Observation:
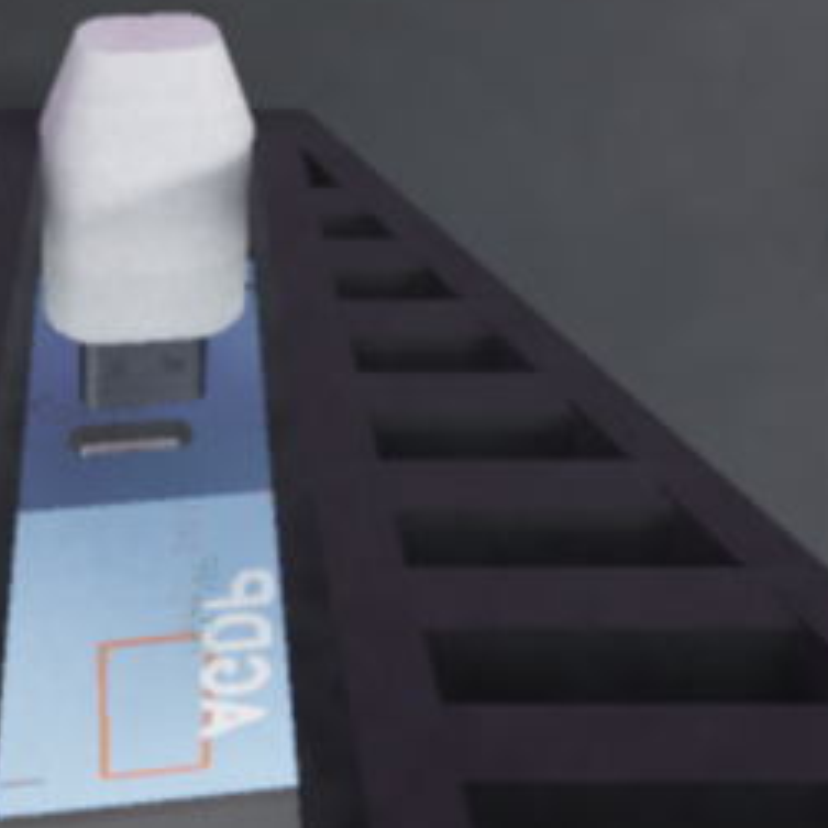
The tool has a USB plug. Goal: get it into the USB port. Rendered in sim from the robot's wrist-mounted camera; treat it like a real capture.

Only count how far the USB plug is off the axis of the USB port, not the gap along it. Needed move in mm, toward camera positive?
-4.0 mm

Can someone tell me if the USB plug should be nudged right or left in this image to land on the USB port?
It should be nudged left.

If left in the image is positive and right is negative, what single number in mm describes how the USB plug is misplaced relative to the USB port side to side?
-0.8 mm

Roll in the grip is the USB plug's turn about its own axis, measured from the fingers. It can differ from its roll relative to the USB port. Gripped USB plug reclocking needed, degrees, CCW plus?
-7.3°

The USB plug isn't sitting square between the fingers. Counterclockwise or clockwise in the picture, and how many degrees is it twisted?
Counterclockwise, 7.3°
